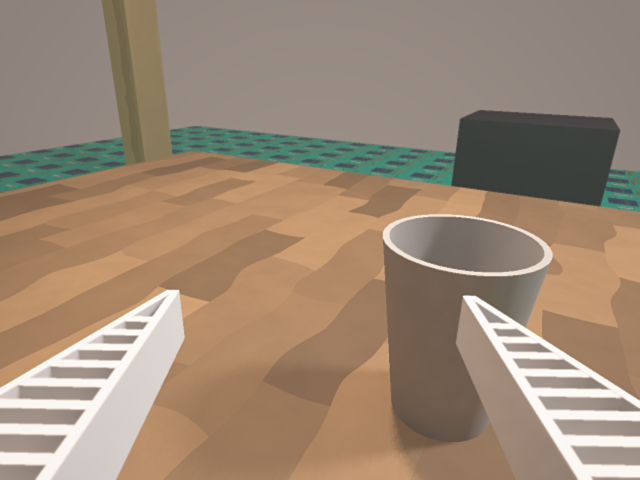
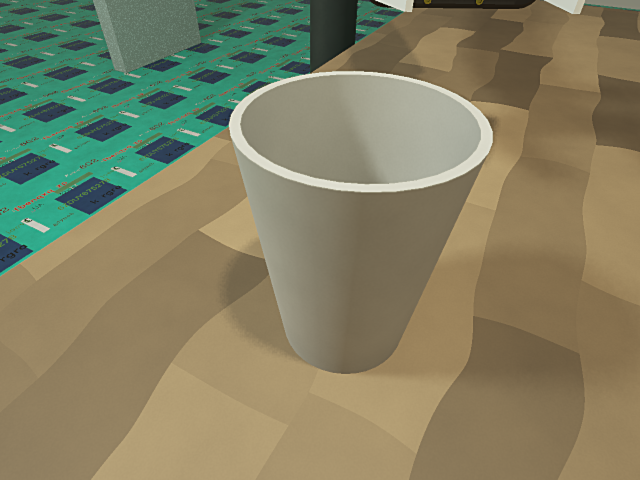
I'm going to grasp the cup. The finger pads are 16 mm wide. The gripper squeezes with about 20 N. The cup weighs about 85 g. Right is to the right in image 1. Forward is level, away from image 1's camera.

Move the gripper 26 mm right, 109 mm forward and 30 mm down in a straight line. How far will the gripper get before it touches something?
About 70 mm
